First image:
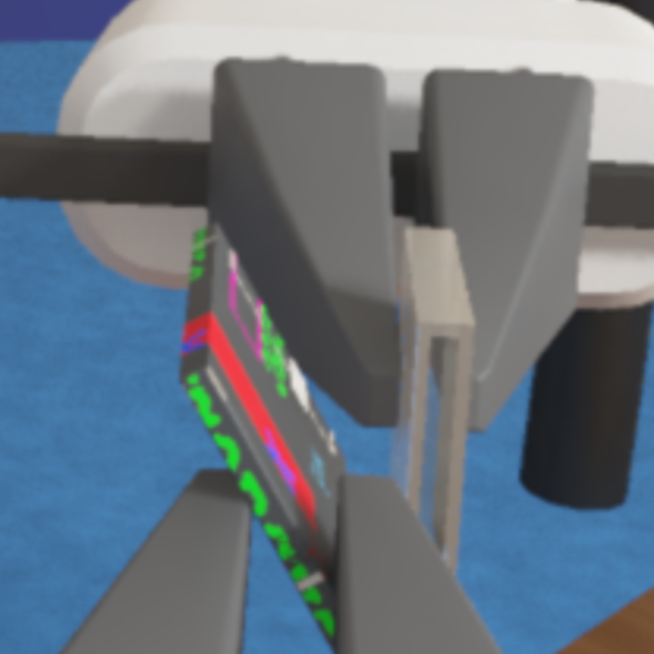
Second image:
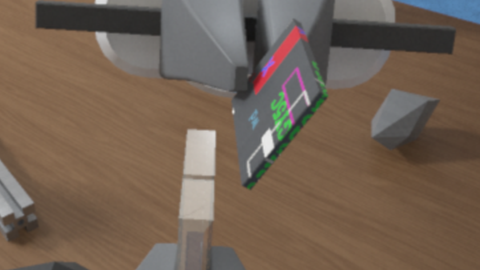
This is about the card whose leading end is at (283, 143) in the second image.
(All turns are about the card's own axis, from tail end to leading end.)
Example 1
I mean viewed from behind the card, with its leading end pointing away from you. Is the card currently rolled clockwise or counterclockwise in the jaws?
Counterclockwise
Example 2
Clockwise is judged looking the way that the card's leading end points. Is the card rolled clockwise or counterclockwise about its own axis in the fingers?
Counterclockwise
